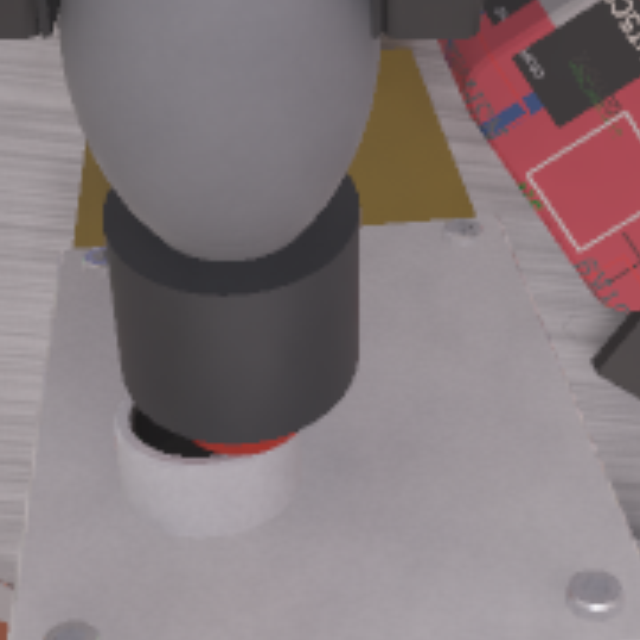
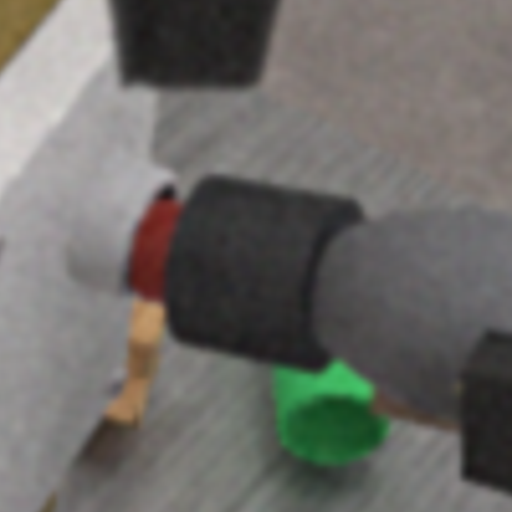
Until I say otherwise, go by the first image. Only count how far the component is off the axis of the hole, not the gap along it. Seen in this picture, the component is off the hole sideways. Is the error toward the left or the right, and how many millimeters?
Toward the right, 3.4 mm

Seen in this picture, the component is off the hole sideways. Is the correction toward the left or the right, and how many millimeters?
Toward the left, 3.4 mm

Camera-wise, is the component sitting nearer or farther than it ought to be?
nearer

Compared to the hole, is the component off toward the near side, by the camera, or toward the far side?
Toward the near side, 1.8 mm.

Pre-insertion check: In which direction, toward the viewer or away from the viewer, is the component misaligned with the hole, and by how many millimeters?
Toward the viewer, 1.8 mm

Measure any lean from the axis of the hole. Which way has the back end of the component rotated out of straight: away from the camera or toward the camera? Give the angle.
Toward the camera, 13°

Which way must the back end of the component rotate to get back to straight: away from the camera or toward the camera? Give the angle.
Away from the camera, 13°
